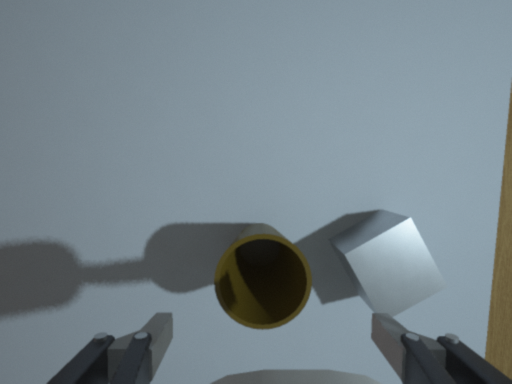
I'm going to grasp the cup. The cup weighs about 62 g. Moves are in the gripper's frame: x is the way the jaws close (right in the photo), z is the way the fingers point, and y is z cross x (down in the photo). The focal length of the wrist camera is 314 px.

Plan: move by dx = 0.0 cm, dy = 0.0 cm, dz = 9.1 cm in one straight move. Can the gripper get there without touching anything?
Yes

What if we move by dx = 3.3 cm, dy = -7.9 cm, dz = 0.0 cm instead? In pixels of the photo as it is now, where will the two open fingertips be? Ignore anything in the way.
(245, 154) and (450, 156)

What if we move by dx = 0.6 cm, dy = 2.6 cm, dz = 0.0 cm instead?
(185, 378) and (381, 378)
